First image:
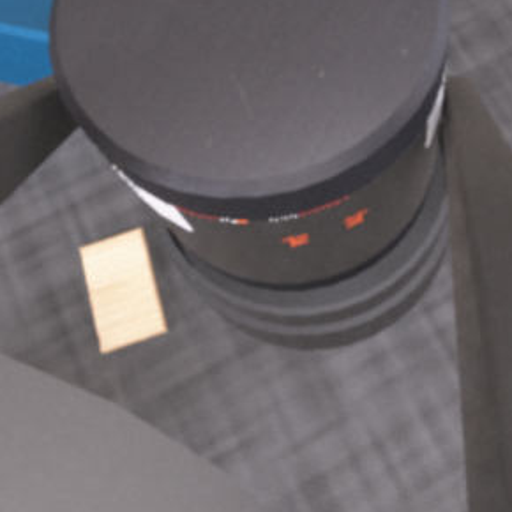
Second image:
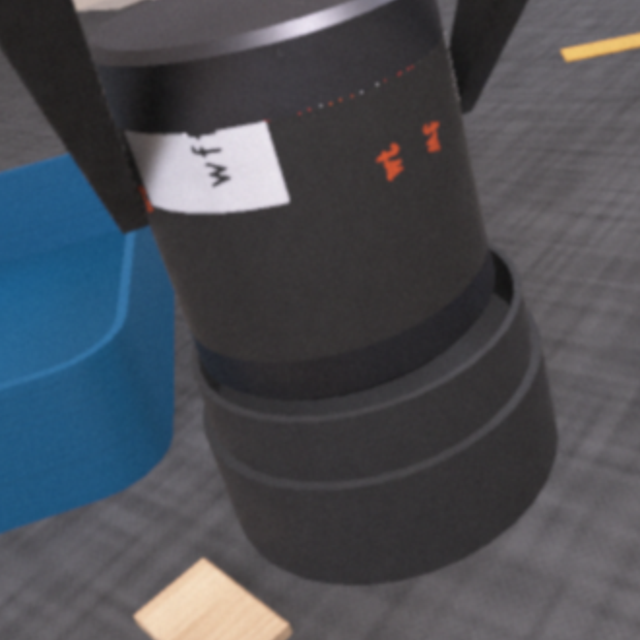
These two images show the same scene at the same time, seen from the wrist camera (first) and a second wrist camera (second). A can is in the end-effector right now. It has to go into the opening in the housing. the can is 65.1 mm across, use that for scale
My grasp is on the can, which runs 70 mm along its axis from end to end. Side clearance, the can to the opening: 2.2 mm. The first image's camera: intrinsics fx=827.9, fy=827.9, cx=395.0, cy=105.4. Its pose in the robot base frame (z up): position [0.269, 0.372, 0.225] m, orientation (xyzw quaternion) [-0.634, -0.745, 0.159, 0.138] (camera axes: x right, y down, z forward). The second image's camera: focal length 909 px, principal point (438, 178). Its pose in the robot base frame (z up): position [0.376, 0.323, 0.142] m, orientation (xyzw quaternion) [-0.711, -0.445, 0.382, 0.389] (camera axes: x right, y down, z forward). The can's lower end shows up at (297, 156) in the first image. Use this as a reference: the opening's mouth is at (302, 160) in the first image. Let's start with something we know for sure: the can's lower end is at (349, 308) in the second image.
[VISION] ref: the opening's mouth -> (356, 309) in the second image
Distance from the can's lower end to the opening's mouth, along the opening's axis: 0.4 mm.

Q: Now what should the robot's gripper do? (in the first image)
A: It's lined up and straight, so guide it straight in.
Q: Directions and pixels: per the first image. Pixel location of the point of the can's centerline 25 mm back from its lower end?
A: (284, 113)
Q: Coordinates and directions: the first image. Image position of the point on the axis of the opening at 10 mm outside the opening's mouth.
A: (298, 145)
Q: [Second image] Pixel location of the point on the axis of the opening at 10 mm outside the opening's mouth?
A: (345, 270)
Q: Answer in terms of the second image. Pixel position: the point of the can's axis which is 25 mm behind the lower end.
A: (319, 207)
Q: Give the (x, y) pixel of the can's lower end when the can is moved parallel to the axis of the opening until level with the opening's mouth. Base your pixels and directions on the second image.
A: (349, 309)
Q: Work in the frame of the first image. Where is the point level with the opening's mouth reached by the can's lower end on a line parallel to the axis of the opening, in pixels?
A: (297, 156)
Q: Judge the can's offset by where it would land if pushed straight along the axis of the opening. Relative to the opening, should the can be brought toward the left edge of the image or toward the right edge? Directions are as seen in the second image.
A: It should be brought toward the right edge.
